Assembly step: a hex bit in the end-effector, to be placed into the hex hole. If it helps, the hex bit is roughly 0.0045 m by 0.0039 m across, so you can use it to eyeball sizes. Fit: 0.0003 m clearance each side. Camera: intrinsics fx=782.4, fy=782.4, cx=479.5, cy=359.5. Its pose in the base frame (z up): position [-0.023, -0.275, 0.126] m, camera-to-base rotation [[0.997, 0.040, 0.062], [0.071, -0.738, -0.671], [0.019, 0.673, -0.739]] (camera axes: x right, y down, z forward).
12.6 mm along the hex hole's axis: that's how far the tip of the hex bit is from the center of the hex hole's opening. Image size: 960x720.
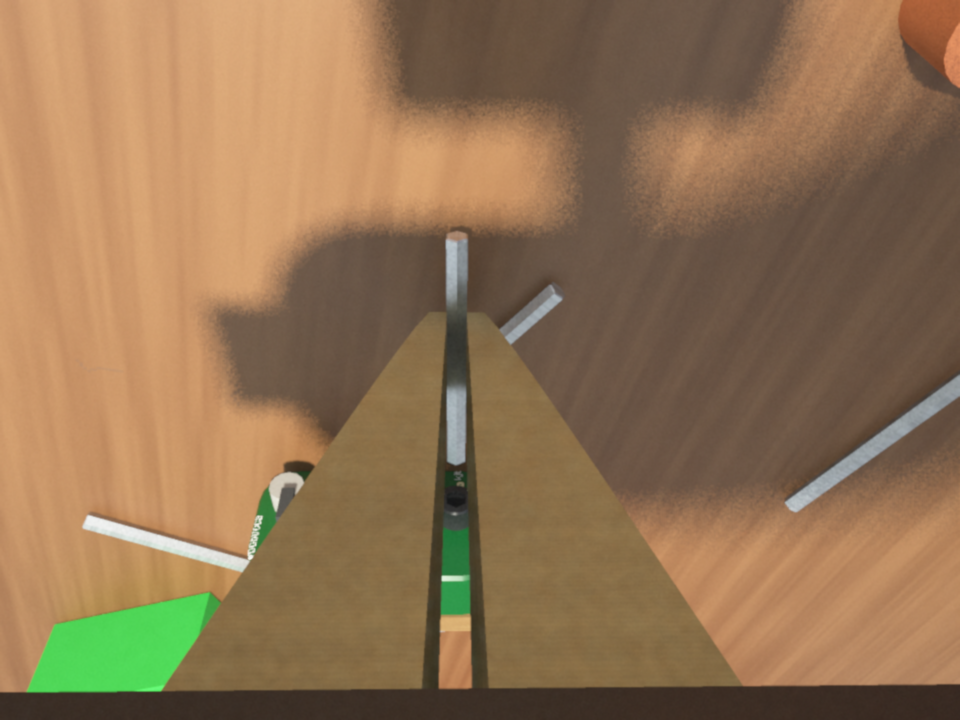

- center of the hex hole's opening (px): [456, 498]

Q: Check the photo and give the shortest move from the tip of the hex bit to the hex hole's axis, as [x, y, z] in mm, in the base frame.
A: [0.0, 0.0, 1.3]

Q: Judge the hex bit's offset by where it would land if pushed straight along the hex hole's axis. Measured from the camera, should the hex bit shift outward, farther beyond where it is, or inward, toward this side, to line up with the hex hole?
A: Inward

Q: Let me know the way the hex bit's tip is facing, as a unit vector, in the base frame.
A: [0.05, -0.99, 0.10]
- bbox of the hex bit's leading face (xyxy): [447, 452, 465, 465]

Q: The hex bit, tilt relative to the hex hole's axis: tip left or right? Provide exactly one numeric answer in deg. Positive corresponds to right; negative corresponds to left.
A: 0.0
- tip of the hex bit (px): [456, 458]

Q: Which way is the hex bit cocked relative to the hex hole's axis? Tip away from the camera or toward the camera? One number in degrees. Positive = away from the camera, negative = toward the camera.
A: -6.0

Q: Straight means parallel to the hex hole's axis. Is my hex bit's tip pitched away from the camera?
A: No.
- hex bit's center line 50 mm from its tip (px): [456, 259]
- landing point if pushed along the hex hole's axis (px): [456, 494]
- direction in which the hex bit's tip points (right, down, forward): [-0.02, 0.81, 0.59]
